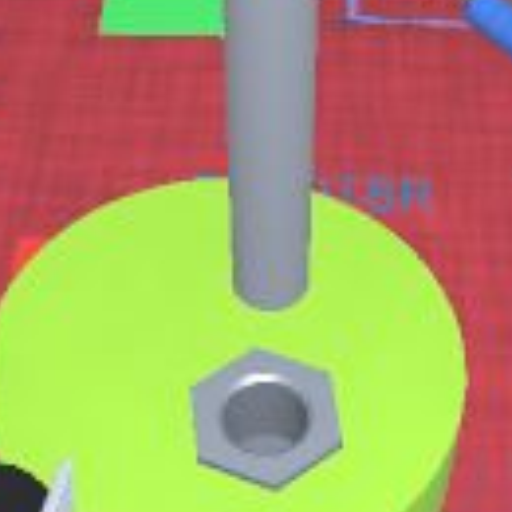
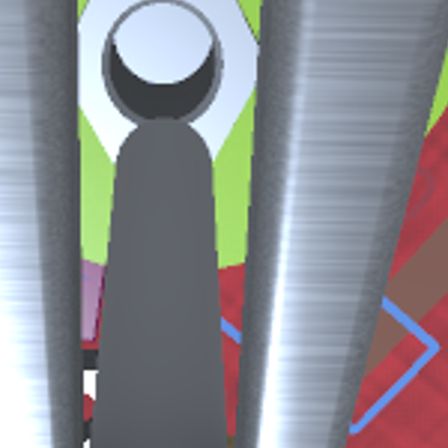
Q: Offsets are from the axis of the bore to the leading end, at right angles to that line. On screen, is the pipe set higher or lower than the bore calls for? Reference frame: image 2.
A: lower
